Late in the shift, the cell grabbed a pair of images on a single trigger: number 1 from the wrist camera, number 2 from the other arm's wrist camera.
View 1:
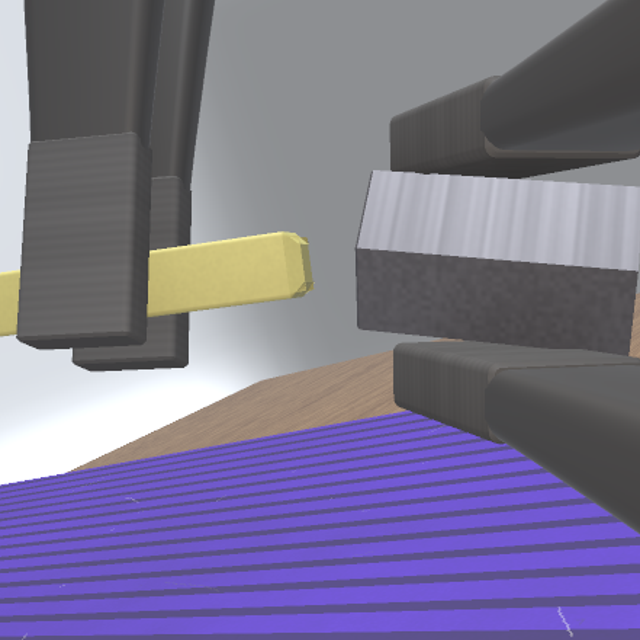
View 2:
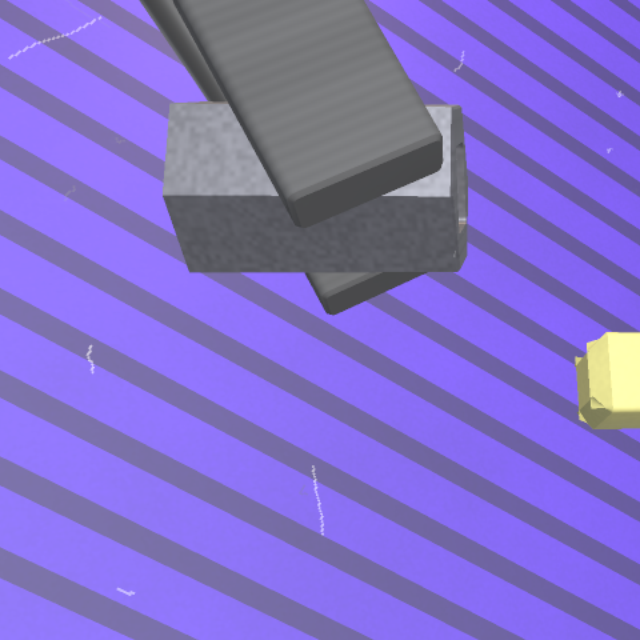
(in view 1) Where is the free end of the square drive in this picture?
(306, 263)

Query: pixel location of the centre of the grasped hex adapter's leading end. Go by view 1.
(372, 251)

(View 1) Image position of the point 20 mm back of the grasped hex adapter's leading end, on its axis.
(542, 265)

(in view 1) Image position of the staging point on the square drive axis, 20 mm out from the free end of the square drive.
(445, 243)

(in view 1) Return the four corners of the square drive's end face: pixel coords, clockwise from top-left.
(297, 235), (308, 236), (315, 289), (304, 290)

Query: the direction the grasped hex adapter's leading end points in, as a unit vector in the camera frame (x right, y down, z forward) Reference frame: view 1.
[-0.96, -0.08, 0.27]

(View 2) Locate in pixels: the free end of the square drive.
(582, 381)

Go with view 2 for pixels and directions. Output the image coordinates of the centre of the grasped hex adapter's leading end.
(461, 186)

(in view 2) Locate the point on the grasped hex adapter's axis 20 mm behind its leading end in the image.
(286, 185)

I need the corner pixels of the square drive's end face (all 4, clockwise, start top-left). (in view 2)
(588, 339), (593, 406), (577, 422), (573, 359)

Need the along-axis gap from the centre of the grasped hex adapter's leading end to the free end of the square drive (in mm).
13.1

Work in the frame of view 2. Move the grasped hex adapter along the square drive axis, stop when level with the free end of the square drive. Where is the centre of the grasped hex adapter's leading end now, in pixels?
(569, 193)

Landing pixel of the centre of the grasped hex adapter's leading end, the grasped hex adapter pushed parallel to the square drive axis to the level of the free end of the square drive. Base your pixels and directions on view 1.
(267, 265)

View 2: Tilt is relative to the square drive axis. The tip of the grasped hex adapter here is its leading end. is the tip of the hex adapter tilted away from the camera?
no

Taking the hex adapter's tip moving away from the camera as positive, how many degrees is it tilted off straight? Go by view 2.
-13°

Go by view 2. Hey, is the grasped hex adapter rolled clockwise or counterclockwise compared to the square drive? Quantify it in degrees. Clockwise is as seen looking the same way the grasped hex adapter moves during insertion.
32° clockwise

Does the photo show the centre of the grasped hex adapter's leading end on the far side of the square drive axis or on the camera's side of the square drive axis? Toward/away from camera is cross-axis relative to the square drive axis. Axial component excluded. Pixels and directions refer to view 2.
far side

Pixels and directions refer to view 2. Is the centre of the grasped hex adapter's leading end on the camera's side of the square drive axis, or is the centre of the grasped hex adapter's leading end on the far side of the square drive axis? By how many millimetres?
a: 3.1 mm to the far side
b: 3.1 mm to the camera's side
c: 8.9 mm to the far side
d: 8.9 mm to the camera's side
c

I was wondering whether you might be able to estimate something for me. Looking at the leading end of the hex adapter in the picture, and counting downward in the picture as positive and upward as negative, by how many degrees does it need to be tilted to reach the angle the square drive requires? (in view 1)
+12°

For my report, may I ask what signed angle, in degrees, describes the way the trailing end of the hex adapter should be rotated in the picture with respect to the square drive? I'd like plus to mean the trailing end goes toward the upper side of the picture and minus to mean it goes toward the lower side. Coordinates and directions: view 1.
+12°
